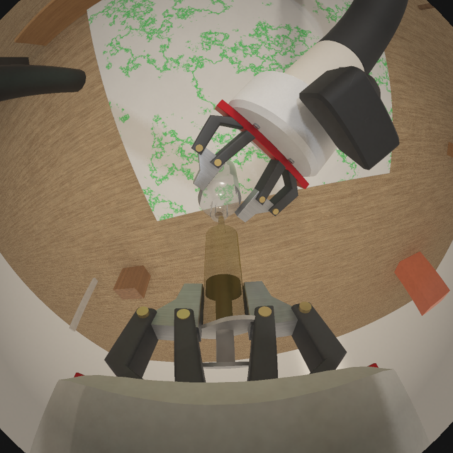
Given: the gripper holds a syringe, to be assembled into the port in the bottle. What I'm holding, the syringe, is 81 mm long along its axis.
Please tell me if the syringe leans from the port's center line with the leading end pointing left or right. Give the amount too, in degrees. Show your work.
Leading end at (221, 218)
50 mm back along its center line: (223, 295)
If it were straight, that would be at (220, 286)
The difference has a component of 3.7 px right
At about 2.4 px/mm, that's 3.7 / 2.4 = 1.5 mm
Its tail end leans asin(1.5 / 50) = 2° that way, so its leading end points left
=> left, 2°
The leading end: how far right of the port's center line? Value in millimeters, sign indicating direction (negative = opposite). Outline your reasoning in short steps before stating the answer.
Leading end at (221, 218), port at (218, 215)
Gap along the axis ≈ 6.5 mm
Pushed straight in, it lands at (221, 212)
Its miss has a component of 2.3 px right
Scale that way ≈ 1.57 px/mm
Offset = 2.3 / 1.57 = 1.5 mm
=> 1.5
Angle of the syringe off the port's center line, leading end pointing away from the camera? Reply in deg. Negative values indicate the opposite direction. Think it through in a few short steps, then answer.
Leading end at (221, 218)
50 mm back along its center line: (223, 295)
If it were straight, that would be at (220, 286)
The difference has a component of 10.1 px away from the camera
At about 1.34 px/mm, that's 10.1 / 1.34 = 7.5 mm
Its tail end leans asin(7.5 / 50) = 9° that way, so its leading end points towards the camera
=> -9
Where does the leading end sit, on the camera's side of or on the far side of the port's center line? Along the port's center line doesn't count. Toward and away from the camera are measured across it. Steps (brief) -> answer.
Leading end at (221, 218), port at (218, 215)
Gap along the axis ≈ 6.5 mm
Pushed straight in, it lands at (221, 212)
Its miss has a component of 2.8 px towards the camera
Scale that way ≈ 1.33 px/mm
Offset = 2.8 / 1.33 = 2.1 mm
=> camera's side
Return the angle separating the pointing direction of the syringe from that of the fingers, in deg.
22°
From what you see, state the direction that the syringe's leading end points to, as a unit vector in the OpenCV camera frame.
[-0.03, -0.69, 0.72]
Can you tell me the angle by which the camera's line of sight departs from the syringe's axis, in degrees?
42°
